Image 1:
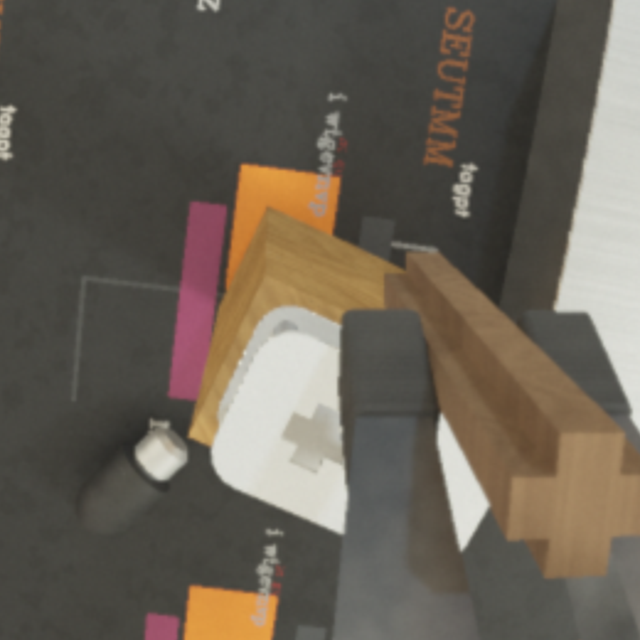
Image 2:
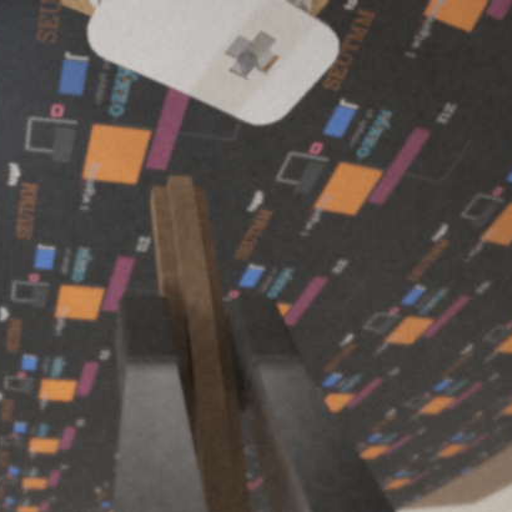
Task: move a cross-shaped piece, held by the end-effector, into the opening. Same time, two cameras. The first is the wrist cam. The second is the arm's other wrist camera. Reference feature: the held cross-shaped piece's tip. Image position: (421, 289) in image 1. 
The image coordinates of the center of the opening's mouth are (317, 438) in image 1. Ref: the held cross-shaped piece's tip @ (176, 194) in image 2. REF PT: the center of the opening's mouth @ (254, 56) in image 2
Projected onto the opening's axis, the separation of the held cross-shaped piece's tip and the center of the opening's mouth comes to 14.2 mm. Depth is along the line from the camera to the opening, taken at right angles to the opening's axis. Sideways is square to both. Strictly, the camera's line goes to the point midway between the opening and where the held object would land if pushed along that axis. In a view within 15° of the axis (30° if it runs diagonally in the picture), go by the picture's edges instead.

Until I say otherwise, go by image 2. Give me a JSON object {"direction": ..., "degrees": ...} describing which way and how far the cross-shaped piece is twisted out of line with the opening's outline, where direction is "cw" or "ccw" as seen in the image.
{"direction": "ccw", "degrees": 25}
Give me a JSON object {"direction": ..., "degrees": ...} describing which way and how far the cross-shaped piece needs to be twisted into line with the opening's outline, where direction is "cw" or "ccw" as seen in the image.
{"direction": "cw", "degrees": 25}
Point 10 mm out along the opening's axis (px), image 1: (320, 459)
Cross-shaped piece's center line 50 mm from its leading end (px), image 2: (202, 393)
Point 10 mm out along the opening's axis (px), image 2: (264, 82)
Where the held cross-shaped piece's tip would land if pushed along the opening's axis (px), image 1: (408, 273)
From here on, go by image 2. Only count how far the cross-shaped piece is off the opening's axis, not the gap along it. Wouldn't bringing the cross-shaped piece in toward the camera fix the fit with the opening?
Yes
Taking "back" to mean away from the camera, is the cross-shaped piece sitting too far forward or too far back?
too far back
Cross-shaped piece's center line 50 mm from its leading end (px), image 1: (489, 378)
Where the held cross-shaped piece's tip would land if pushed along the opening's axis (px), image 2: (170, 153)
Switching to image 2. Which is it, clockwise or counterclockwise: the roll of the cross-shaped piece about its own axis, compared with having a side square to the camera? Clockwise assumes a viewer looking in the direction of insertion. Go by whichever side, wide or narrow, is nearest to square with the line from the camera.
Clockwise
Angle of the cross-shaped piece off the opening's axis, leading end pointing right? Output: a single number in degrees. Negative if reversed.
0
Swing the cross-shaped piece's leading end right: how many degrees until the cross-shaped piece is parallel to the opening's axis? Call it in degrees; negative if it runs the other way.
0
